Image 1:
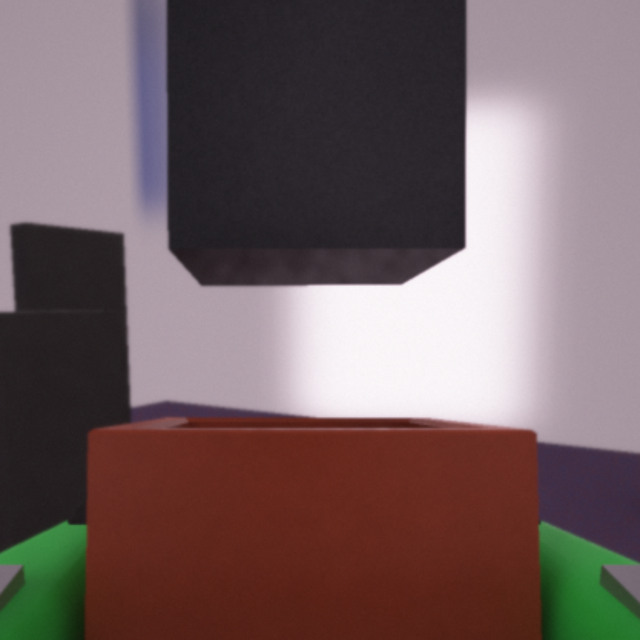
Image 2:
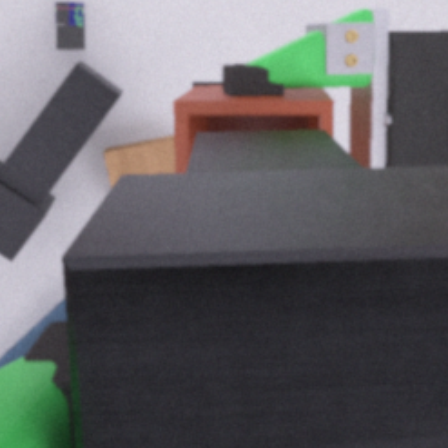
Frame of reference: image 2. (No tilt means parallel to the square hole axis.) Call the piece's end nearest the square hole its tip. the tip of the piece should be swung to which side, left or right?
right
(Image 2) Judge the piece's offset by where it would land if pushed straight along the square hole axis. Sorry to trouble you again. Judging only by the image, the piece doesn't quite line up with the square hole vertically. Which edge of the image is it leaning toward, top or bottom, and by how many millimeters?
Top, 0.7 mm
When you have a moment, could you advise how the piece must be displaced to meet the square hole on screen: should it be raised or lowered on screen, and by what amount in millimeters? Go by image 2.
Lowered, 0.7 mm
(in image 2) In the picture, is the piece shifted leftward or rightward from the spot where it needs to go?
It's shifted rightward.
